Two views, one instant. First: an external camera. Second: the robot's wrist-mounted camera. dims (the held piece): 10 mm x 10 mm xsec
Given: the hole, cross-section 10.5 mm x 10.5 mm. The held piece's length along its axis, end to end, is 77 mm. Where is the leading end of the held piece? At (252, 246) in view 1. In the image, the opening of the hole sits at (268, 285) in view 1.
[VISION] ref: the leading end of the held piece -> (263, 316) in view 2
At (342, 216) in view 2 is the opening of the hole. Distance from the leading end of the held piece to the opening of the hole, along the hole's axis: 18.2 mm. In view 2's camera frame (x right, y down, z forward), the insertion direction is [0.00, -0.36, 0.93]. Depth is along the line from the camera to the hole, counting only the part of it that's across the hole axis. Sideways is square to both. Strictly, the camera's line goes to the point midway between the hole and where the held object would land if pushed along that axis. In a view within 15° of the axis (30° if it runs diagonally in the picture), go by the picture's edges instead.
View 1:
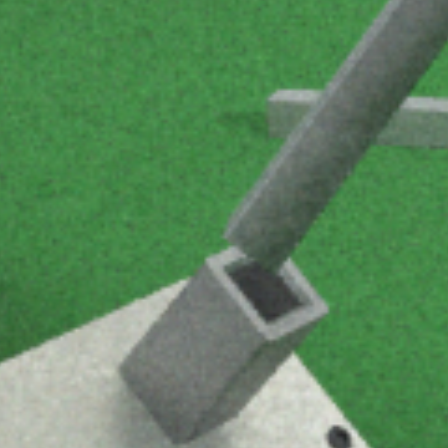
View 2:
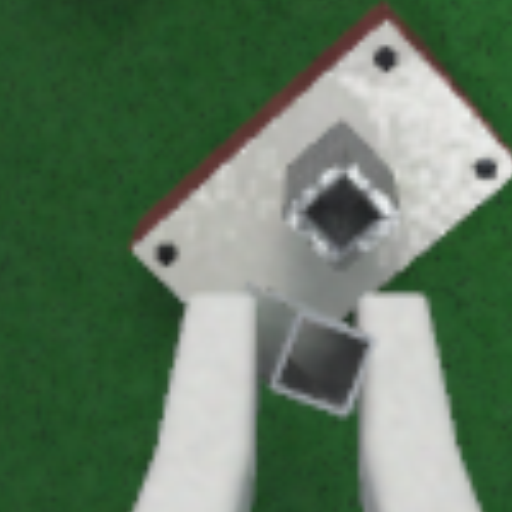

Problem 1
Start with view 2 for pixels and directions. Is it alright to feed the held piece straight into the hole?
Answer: No. Tilt the held piece's back end 7° left and 20° farther from the camera, pivoting on its tip. Roll it 25° clockwise, as seen from its back end. Shift the held piece 14 mm right and 13 mm closer to the camera. Then guide it straight in.

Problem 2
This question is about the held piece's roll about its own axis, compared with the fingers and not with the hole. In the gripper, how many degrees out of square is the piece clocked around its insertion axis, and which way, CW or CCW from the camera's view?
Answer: 21° CW

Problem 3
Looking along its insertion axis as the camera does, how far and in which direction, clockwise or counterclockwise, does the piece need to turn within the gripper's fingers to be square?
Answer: It needs to turn 21° counterclockwise in the fingers.
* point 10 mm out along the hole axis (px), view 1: (300, 247)
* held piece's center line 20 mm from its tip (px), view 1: (328, 143)
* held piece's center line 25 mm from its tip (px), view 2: (277, 327)
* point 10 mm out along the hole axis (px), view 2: (344, 234)
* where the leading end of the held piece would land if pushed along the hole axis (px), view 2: (266, 277)
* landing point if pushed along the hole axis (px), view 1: (191, 318)
